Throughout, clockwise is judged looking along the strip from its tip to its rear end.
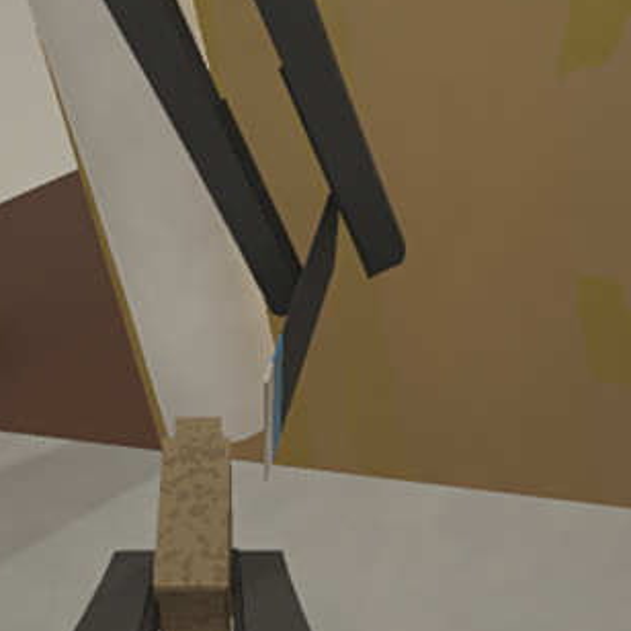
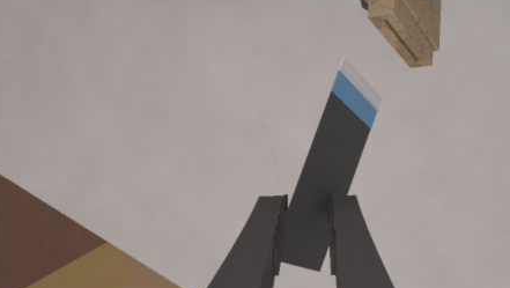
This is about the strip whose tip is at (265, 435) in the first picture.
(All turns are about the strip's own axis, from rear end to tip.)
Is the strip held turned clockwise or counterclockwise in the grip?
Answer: clockwise
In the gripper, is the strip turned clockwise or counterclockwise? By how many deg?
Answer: clockwise, 28 deg
